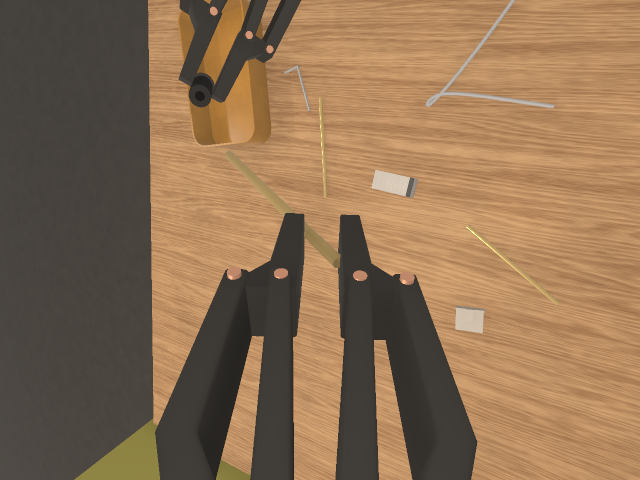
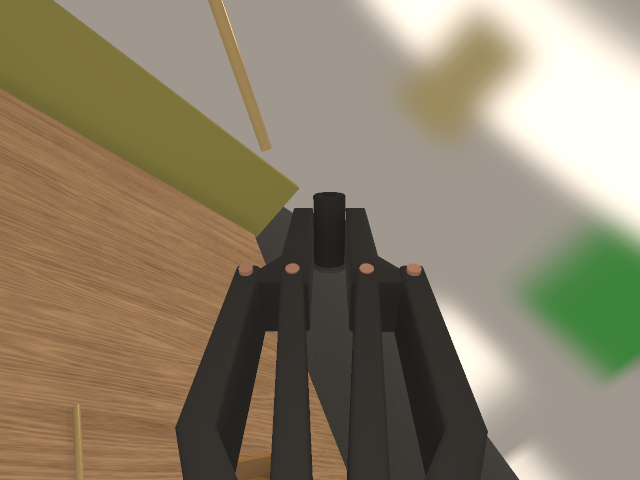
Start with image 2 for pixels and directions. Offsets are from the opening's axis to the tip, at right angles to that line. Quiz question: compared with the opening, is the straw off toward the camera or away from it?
Away from it
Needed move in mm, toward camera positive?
22.9 mm
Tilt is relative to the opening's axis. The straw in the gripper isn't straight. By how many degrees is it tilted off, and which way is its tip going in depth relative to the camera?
9°, tip away from the camera
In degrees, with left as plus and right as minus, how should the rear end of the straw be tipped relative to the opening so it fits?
-16°
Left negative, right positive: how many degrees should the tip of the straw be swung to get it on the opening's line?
-16°
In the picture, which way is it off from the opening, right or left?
left
